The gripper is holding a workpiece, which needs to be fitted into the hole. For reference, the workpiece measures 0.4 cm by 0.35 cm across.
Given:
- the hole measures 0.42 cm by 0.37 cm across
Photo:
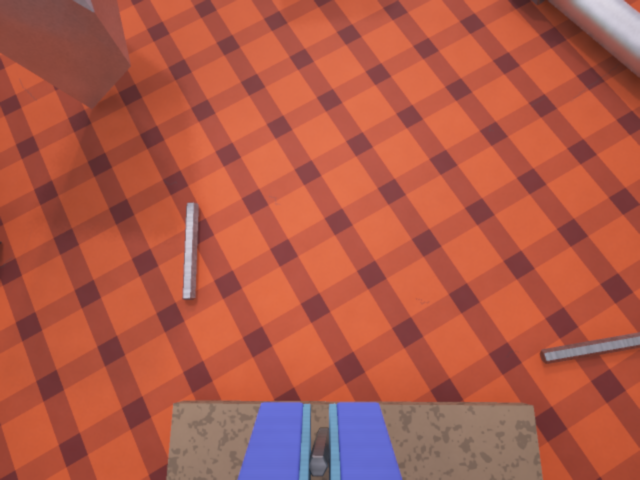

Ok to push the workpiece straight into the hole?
Yes. It's lined up and straight, so guide it straight in.
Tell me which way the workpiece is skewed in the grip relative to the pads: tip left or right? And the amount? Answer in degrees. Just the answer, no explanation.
Right, 2.8°
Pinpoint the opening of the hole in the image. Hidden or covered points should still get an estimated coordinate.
[324, 435]
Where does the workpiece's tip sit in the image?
[324, 435]
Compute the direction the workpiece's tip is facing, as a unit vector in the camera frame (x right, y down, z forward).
[0.05, 0.27, 0.96]
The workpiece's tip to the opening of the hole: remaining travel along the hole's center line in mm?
Hard to tell from nearly end-on: about 0 to 6 mm. A side view would help.
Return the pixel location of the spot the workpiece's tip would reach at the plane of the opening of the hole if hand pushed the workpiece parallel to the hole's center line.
[324, 435]
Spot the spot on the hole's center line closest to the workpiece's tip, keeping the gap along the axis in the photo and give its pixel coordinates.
[324, 435]
